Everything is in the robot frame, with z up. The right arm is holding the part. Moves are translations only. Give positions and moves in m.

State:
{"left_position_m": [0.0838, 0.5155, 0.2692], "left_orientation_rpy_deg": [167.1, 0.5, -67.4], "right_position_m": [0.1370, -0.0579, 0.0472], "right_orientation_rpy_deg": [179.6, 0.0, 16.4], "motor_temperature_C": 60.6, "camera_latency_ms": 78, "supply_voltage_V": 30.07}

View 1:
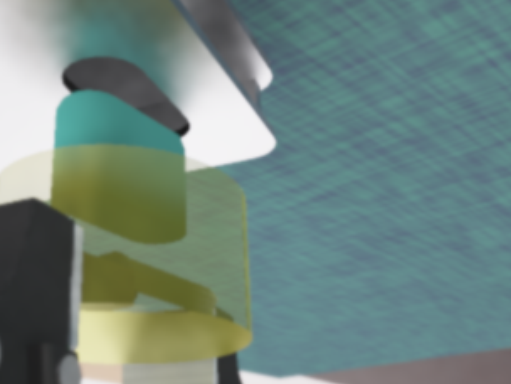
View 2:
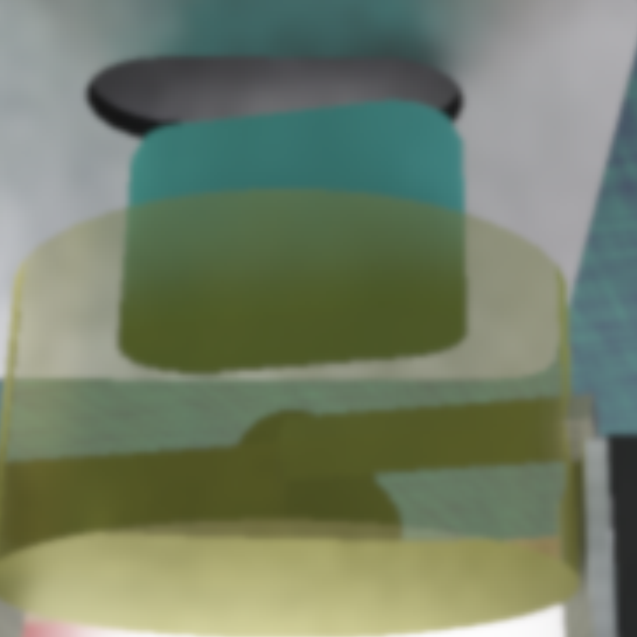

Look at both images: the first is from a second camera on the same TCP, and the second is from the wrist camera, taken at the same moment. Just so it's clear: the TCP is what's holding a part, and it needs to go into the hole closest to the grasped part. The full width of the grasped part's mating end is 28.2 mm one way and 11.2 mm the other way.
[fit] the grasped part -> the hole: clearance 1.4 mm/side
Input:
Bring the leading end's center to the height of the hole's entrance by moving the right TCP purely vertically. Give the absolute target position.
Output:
[0.1370, -0.0579, 0.0444]

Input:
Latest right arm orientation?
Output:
[179.6, 0.0, 16.4]
